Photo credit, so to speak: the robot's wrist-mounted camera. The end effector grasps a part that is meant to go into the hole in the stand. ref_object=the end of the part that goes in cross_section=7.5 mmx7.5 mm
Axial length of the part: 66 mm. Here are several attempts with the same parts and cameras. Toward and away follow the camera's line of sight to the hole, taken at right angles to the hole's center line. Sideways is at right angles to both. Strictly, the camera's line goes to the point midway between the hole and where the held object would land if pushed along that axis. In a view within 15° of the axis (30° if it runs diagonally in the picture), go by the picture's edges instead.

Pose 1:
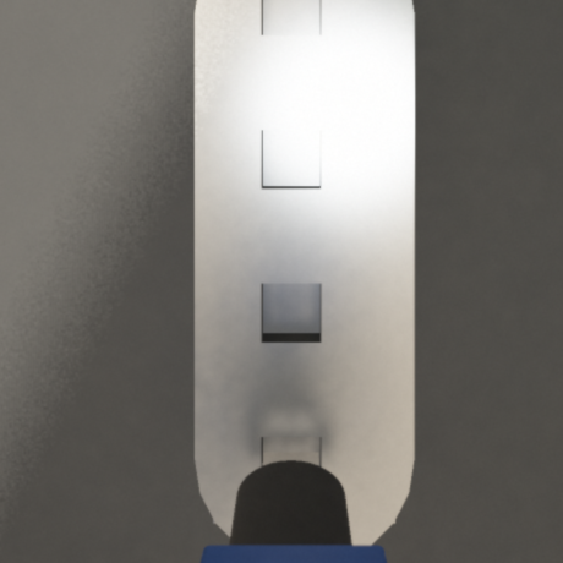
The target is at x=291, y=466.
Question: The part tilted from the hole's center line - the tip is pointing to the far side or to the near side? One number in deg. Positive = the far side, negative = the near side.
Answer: 0
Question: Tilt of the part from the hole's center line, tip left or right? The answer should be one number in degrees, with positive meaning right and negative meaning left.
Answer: 0
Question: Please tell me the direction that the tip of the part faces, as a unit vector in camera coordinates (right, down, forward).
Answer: [0.00, 0.00, 1.00]
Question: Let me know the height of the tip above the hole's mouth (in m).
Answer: 0.004

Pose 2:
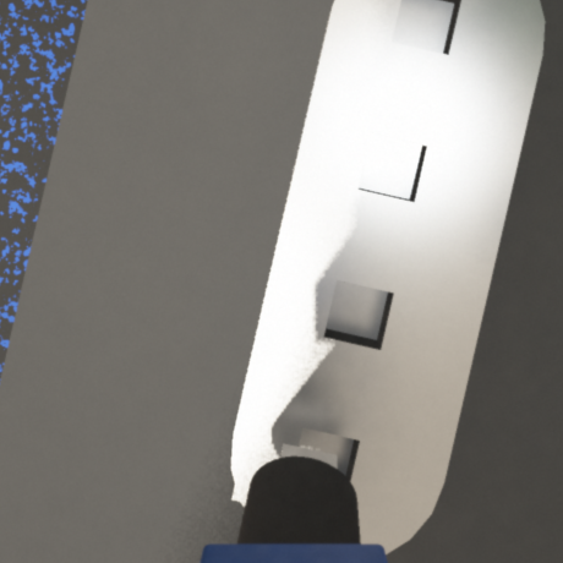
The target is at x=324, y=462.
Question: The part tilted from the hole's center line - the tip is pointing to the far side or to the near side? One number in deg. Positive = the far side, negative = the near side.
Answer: 0
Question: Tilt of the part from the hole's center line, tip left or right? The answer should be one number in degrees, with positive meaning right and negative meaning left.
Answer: 2
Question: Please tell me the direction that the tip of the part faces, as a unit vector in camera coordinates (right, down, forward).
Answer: [0.04, -0.01, 1.00]
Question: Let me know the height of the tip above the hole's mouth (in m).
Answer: 0.007

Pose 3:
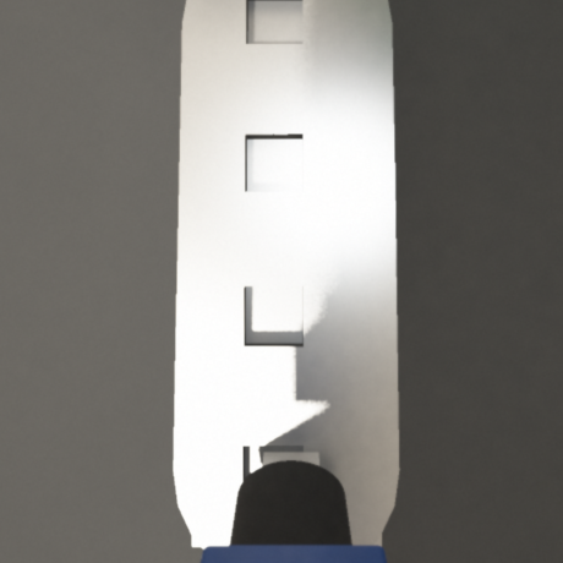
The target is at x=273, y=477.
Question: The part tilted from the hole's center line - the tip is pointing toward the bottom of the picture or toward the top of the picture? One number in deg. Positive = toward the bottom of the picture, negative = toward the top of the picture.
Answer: -9
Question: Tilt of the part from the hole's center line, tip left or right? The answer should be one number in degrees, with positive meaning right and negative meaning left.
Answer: 0
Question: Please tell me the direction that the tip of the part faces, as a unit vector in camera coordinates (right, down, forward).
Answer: [0.00, 0.00, 1.00]
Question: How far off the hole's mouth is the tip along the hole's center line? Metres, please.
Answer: Hard to tell from nearly end-on: roughly 0.000 to 0.012 m. A look from the side would help.

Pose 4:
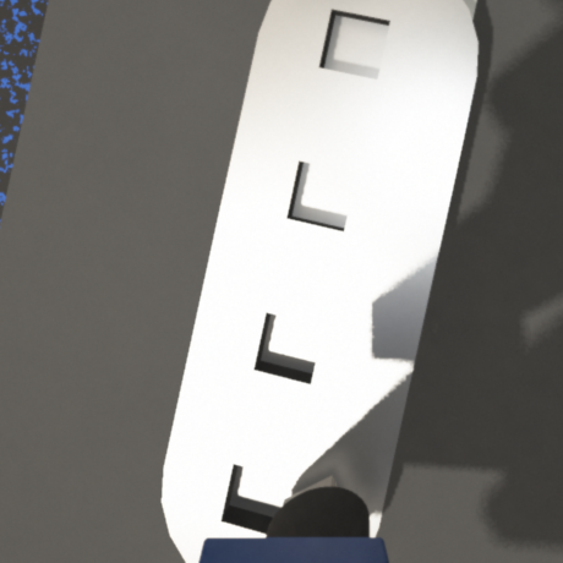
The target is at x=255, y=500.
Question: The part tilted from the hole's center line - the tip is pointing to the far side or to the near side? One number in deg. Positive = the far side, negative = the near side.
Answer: 4
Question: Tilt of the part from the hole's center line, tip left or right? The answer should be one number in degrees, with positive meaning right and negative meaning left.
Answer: -2
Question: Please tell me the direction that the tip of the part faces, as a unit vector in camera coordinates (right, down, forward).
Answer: [0.08, 0.08, 0.99]
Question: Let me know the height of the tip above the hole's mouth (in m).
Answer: 0.002

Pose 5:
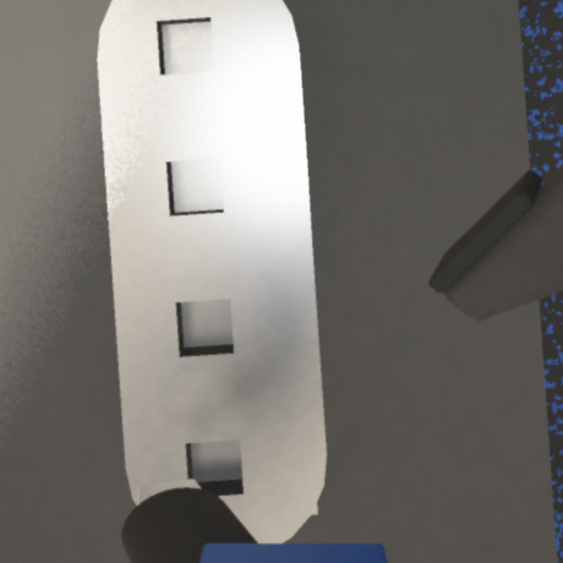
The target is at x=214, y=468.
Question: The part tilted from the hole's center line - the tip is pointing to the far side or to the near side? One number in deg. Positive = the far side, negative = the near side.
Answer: 9
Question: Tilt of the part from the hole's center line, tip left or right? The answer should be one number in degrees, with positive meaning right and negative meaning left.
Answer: -18
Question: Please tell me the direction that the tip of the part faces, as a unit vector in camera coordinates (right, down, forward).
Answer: [-0.34, 0.05, 0.94]
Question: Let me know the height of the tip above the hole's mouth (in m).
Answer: 0.019
